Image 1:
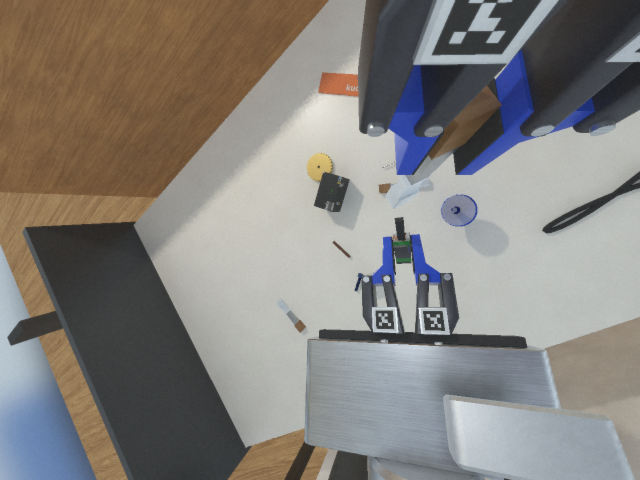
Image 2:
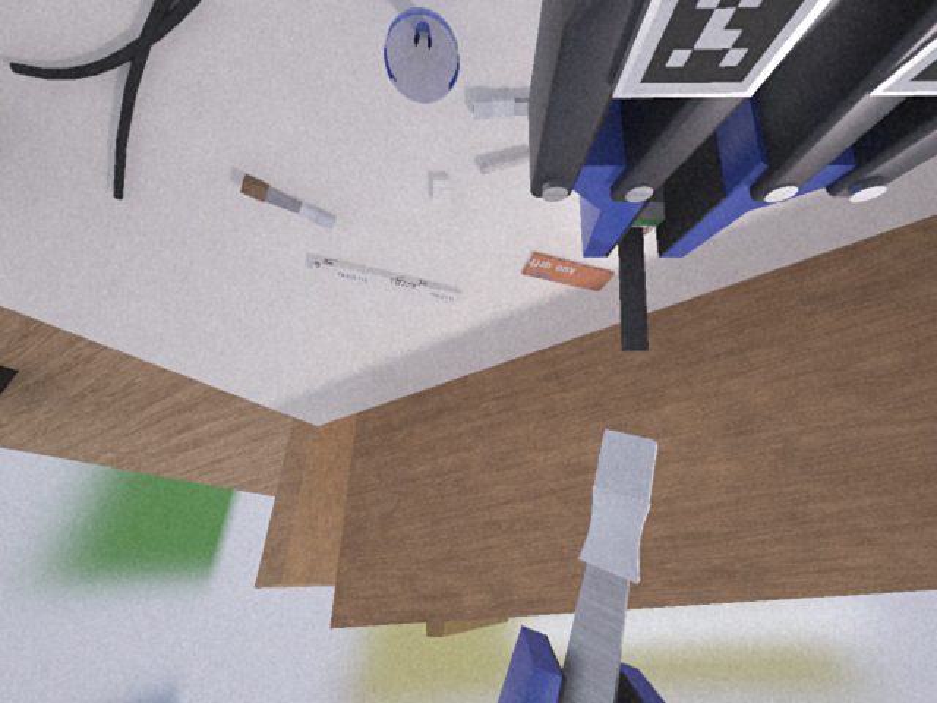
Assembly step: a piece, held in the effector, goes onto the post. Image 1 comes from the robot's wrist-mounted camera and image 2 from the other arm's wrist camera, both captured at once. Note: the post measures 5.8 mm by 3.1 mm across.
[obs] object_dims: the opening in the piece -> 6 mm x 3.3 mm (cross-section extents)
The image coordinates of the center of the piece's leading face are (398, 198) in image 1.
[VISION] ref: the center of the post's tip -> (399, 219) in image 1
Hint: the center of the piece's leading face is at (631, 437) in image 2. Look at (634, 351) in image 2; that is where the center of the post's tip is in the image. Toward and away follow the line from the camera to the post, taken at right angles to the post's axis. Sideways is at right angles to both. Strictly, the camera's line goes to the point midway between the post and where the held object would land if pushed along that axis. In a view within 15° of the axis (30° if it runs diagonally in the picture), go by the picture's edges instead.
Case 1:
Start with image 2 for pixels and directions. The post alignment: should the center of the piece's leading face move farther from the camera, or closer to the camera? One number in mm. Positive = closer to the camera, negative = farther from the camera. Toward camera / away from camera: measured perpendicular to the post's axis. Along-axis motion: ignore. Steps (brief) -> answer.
Image 2: leading end at (631, 437), post at (634, 351)
Image 1: leading end at (398, 198), post at (399, 219)
Let g be the gap along the axis, d the offset away from image 2's camera, and s the offset to the right in image 2
s ≈ -1.6 mm
In image 2 it looks 23.0 mm out along the axis: 1.0 g + 0.07 d = 23.0
In image 1 it looks 12.9 mm out along the axis: 0.46 g + 0.83 d - 0.32 s = 12.9
Solving: g = 22.8 mm, d = 2.3 mm
Final answer: 2.3
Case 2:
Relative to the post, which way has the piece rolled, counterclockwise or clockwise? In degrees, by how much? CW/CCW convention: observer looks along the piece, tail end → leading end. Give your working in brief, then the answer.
Across its leading end, its midline runs from (606, 432) to (657, 444)
Matched to the post, that would run from (608, 430) to (654, 445)
So it's rolled about 27° counterclockwise
Final answer: 27° counterclockwise
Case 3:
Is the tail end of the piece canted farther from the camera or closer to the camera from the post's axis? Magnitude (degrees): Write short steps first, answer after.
If it were straight, the piece would be seen about 98° from end-on
It's seen about 80° from end-on
Its tail end leans 98 - 80 = 18° closer to the camera, so its leading end points farther from the camera
Final answer: 18° closer
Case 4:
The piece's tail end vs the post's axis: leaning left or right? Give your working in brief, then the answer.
Leading end at (631, 437)
50 mm back along its center line: (593, 659)
If it were straight, that would be at (638, 642)
The difference has a component of 43.8 px left
At about 4.73 px/mm, that's 43.8 / 4.73 = 9.3 mm
Its tail end leans asin(9.3 / 50) = 11° that way, so its leading end points right
Final answer: Left
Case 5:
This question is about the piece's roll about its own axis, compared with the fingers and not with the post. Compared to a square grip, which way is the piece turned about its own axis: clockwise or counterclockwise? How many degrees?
27° counterclockwise
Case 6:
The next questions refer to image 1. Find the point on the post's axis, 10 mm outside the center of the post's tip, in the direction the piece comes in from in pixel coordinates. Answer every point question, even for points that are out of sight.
(398, 212)
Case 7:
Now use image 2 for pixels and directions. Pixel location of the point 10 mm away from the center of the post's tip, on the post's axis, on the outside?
(636, 389)
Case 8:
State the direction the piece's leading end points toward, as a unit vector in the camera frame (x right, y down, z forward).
[0.30, -0.90, 0.31]
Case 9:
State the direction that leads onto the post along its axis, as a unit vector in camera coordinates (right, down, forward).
[0.01, -0.99, 0.11]
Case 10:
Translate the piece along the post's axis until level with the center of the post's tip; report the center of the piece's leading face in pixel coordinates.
(628, 351)
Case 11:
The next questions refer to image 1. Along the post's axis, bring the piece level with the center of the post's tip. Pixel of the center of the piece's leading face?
(399, 215)
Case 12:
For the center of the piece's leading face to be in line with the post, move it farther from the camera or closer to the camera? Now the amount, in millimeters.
2.7 mm closer
